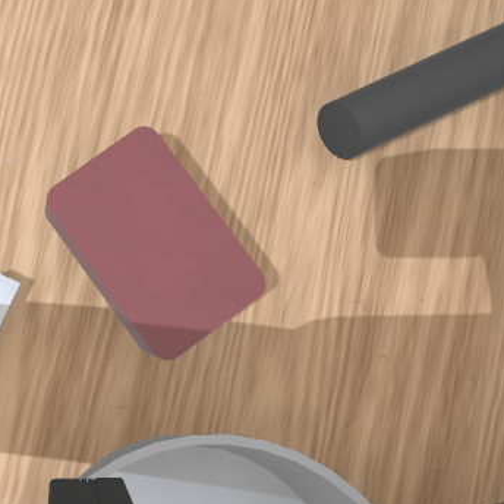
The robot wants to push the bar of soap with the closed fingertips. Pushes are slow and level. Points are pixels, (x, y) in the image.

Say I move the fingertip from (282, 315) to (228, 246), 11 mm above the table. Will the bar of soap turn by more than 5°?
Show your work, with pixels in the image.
In the image, it goes mostly up.
The center of mass is at (148, 244).
The push's line passes right of the center of mass.
Pushing up, right of the center of mass, turns it counterclockwise.
Answer: Yes
